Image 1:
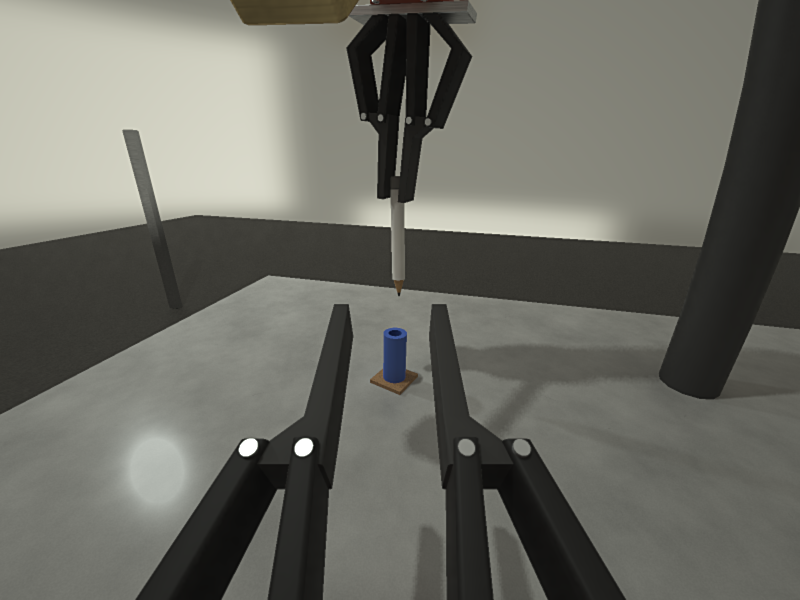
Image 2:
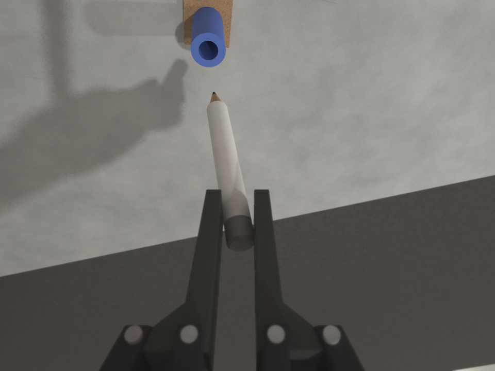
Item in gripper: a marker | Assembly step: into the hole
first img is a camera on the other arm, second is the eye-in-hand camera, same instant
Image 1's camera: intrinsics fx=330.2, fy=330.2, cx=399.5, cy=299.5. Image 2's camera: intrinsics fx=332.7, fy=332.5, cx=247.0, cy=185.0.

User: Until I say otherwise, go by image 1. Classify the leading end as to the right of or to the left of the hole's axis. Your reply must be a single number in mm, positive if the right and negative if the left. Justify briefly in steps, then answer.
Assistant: Leading end at (399, 296), hole at (395, 333)
Gap along the axis ≈ 32.8 mm
Pushed straight in, it lands at (398, 327)
Its miss has a component of 3.0 px to the right
Scale that way ≈ 1.04 px/mm
Offset = 3.0 / 1.04 = 2.9 mm
Final answer: 2.9

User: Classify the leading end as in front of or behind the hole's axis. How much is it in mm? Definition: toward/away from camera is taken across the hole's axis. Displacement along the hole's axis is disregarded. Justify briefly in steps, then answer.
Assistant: Image 1: leading end at (399, 296), hole at (395, 333)
Image 2: leading end at (213, 92), hole at (208, 50)
Let g be the gap along the axis, d the offset away from image 1's camera, and s the offset to the right in image 1
s ≈ 2.9 mm
In image 1 it looks 34.1 mm out along the axis: 0.88 g + 0.47 d = 34.1
In image 2 it looks 23.1 mm out along the axis: 0.39 g + 0.81 d + 0.43 s = 23.1
Solving: g = 32.8 mm, d = 11.2 mm
Final answer: behind, 11.2 mm

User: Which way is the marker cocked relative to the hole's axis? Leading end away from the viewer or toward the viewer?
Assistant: toward

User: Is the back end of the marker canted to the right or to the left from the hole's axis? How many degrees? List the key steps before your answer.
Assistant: Leading end at (399, 296)
50 mm back along its center line: (398, 242)
If it were straight, that would be at (400, 243)
The difference has a component of 2.2 px to the left
At about 1.13 px/mm, that's 2.2 / 1.13 = 1.9 mm
Its back end leans asin(1.9 / 50) = 2° that way, so its leading end points to the right
Final answer: left, 2°
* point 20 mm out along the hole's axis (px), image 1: (395, 313)
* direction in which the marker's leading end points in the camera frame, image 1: [0.02, 0.96, 0.29]
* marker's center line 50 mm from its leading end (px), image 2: (224, 149)
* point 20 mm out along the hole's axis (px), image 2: (208, 64)
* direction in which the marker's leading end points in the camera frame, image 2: [-0.17, -0.75, 0.64]
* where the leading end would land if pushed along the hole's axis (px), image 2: (212, 67)
